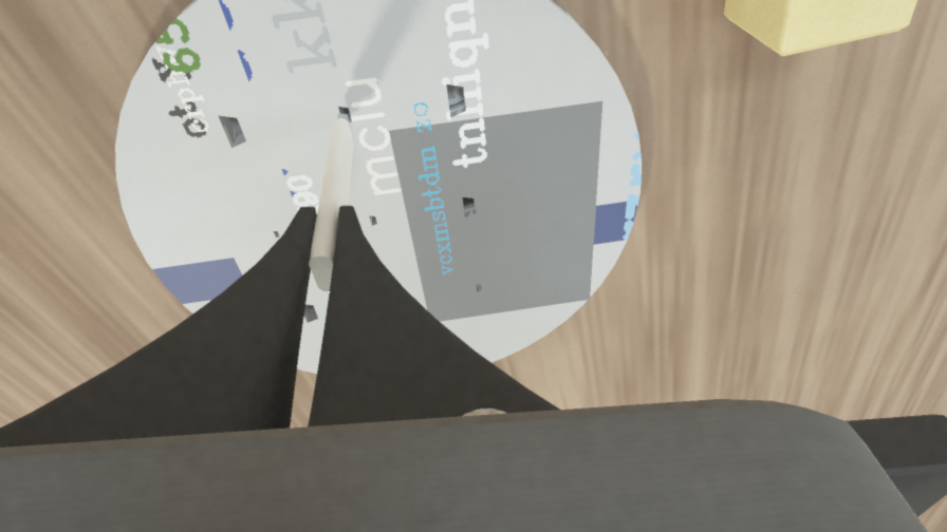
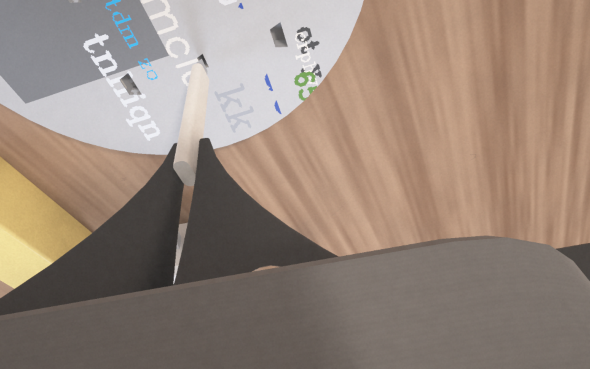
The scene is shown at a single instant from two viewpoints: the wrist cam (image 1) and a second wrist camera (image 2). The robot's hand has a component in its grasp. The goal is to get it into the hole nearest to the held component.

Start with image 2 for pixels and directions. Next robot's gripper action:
It's lined up and straight, so slide it straight in.
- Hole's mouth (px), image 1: [345, 115]
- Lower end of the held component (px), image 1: [344, 121]
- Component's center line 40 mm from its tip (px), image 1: [329, 237]
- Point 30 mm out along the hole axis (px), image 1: [334, 193]
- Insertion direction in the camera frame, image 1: [-0.11, -0.65, 0.75]
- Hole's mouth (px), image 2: [202, 61]
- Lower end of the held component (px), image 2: [201, 65]
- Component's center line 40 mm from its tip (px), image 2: [189, 147]
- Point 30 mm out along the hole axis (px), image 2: [194, 115]
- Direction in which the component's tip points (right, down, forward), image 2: [-0.11, -0.67, 0.73]
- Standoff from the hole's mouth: 2.7 mm
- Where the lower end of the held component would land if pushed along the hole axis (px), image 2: [202, 61]
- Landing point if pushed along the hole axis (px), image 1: [345, 115]
